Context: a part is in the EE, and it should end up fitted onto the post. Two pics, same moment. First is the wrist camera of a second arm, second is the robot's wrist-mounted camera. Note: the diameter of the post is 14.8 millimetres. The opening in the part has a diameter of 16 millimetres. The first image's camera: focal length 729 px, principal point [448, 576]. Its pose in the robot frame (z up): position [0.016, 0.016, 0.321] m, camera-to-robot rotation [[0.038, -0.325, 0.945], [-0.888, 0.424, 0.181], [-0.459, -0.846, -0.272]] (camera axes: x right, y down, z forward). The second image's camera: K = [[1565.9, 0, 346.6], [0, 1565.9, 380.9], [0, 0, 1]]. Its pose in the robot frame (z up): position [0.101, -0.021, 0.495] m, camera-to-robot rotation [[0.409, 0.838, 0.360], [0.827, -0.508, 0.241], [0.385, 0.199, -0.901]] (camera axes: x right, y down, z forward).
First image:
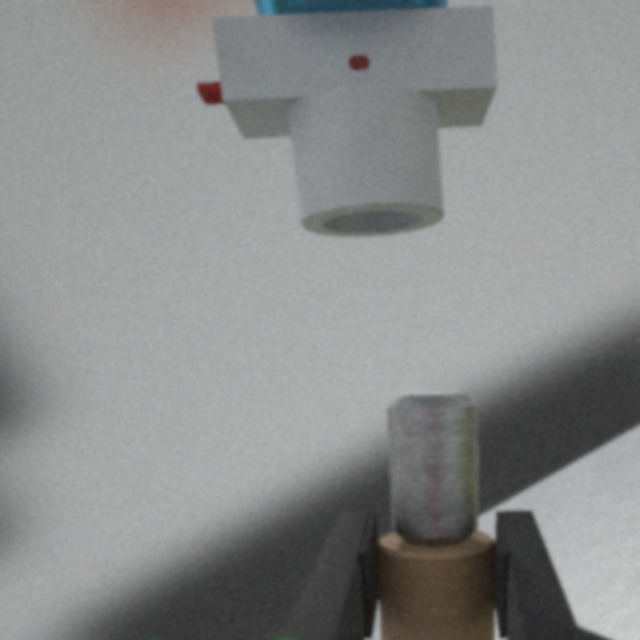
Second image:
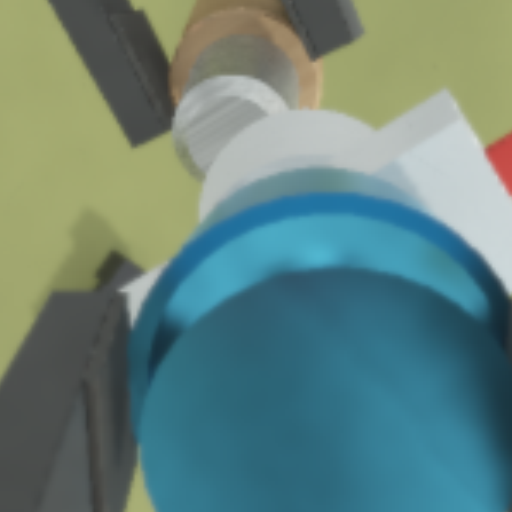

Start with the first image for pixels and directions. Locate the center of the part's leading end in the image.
[373, 222]
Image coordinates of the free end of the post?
[432, 393]
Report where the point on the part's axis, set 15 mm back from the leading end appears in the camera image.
[363, 116]
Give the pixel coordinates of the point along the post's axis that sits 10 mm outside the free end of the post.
[430, 328]
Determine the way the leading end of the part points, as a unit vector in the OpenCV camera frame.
[0.08, 0.96, 0.26]
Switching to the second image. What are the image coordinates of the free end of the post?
[232, 140]
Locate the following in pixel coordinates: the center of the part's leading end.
[308, 213]
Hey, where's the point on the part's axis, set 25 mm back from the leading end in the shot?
[318, 307]
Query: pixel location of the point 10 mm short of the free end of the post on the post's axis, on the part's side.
[226, 166]
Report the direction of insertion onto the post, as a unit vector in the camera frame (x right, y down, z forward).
[0.00, -0.44, 0.90]
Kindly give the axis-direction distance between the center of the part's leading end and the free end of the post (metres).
0.0262
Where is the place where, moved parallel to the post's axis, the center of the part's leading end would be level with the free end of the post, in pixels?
[313, 139]
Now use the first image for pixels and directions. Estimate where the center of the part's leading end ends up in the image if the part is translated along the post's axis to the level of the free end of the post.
[380, 392]
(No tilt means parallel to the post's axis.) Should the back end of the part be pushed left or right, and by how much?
Right, 3°
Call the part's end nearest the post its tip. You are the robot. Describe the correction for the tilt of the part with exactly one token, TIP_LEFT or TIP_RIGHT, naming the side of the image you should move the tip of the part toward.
TIP_LEFT
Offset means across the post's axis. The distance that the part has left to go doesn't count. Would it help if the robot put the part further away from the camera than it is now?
No
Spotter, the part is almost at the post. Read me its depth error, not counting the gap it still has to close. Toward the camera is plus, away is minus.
-4.7 mm
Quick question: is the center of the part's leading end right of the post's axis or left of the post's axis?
Left
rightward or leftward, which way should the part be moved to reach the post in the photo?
rightward
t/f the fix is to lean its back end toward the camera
true
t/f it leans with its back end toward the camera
false
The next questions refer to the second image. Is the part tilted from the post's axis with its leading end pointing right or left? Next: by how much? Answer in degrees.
4 degrees left
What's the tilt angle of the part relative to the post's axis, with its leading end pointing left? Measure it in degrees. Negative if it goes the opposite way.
4
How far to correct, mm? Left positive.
9.6 mm
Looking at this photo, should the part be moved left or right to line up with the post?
It should be moved left.
